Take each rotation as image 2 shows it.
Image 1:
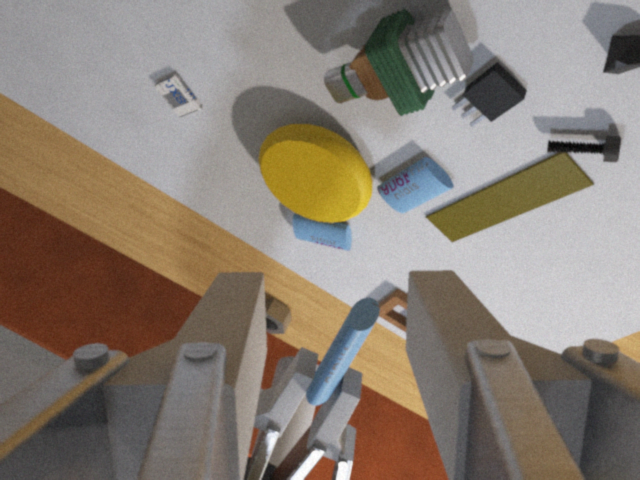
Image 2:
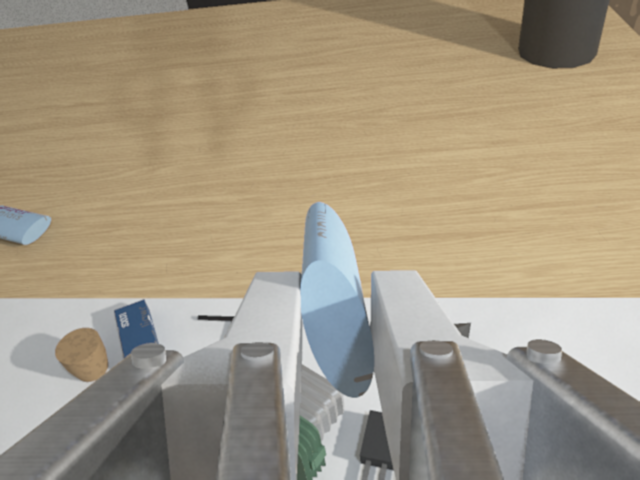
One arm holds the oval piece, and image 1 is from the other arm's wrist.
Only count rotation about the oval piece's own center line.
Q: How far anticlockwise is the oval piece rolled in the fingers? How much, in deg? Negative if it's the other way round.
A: +16
